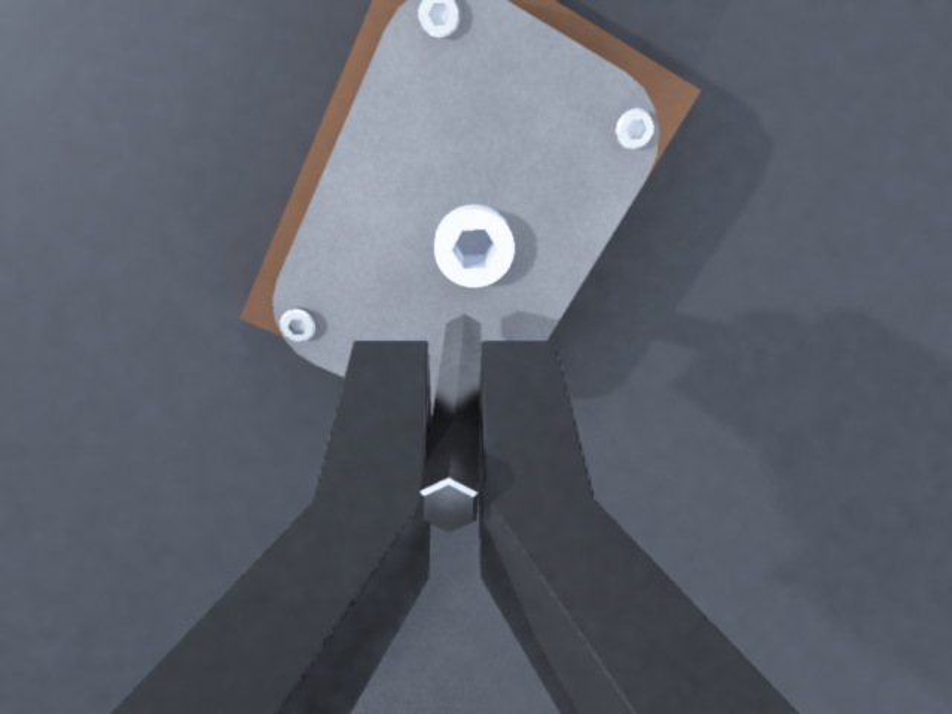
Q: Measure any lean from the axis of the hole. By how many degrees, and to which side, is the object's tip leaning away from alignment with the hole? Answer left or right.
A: 2.7 degrees, right
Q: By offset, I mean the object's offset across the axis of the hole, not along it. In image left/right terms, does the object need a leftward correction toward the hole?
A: No
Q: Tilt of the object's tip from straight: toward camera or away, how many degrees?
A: Away, 1.6°
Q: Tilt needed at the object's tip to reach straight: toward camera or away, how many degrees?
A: Toward, 1.6°
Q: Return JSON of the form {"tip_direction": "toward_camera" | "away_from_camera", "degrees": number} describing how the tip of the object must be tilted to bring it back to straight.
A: {"tip_direction": "toward_camera", "degrees": 1.6}
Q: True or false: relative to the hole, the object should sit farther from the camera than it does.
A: False
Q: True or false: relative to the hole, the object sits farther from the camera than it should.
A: True
